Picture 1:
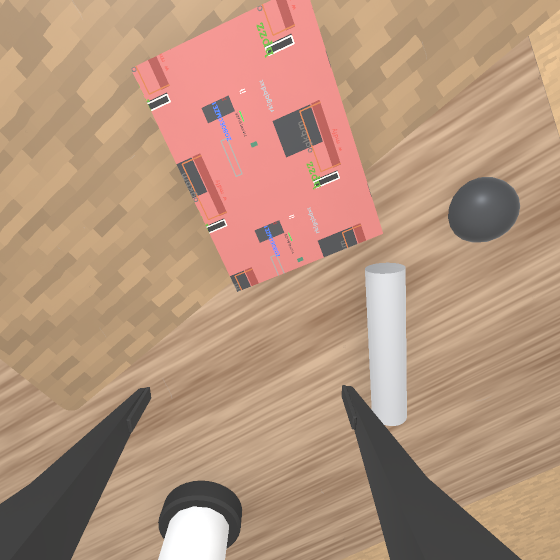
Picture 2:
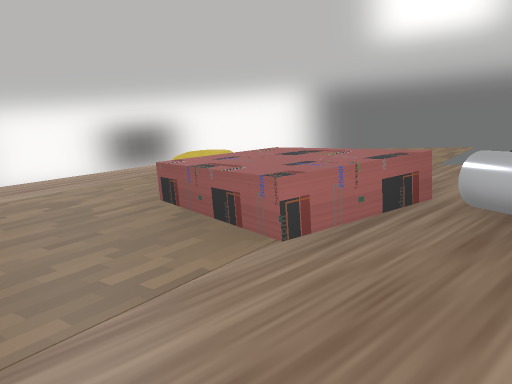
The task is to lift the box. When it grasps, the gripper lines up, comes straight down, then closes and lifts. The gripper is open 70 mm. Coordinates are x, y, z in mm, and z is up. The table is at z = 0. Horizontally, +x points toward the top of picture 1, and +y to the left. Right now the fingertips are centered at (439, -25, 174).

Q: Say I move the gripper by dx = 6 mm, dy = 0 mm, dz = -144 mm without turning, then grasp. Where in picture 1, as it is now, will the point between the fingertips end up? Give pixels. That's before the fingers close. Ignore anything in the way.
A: (261, 271)

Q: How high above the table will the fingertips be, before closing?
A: 30 mm

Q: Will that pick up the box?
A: No
